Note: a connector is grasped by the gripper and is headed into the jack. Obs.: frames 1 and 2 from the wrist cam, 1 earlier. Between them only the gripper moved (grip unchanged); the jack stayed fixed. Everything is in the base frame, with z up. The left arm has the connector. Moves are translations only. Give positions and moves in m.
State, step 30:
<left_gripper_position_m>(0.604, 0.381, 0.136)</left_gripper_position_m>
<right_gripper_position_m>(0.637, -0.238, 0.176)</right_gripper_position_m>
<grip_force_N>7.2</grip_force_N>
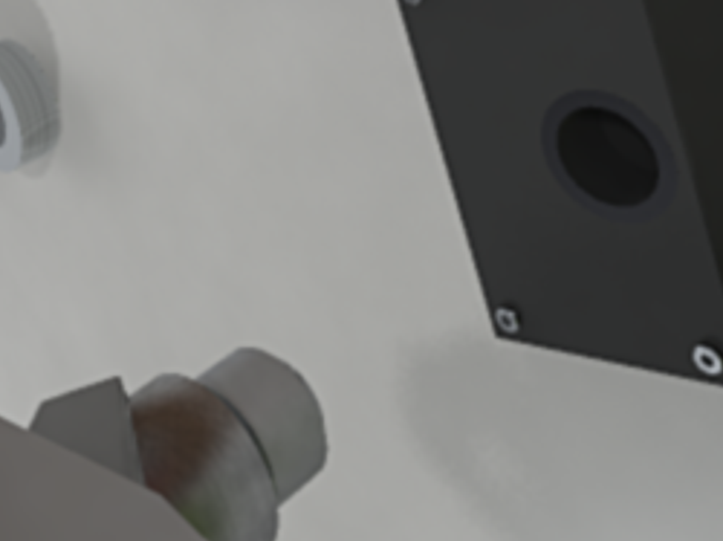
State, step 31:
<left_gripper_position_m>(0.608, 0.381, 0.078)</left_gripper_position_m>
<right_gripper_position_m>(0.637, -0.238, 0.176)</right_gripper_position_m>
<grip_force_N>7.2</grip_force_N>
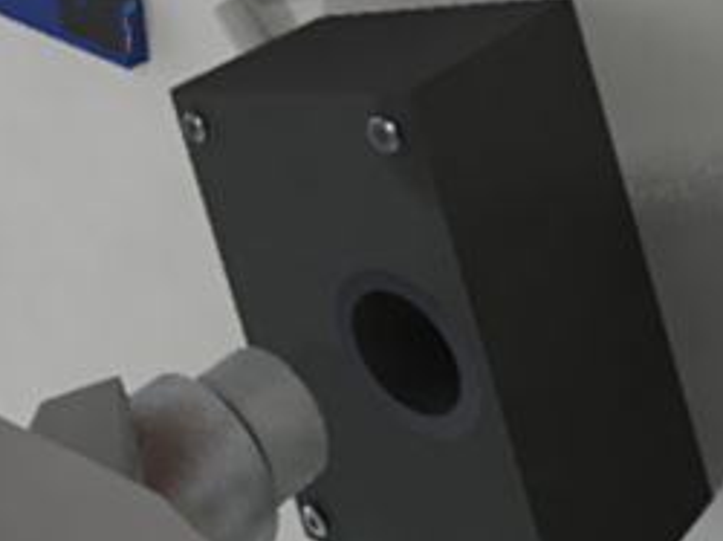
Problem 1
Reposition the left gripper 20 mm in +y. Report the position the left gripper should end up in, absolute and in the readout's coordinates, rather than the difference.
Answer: (0.608, 0.401, 0.078)
